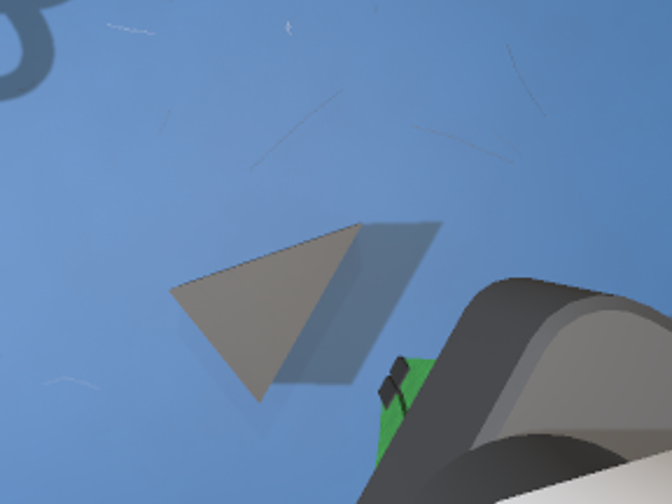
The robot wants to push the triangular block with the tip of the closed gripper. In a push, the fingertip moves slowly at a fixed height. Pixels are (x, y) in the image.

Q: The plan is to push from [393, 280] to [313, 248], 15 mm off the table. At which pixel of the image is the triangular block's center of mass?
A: [266, 300]

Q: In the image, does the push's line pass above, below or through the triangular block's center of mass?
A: Above it

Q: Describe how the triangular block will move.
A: It slides, and turns counterclockwise by about 20° (seen from above).
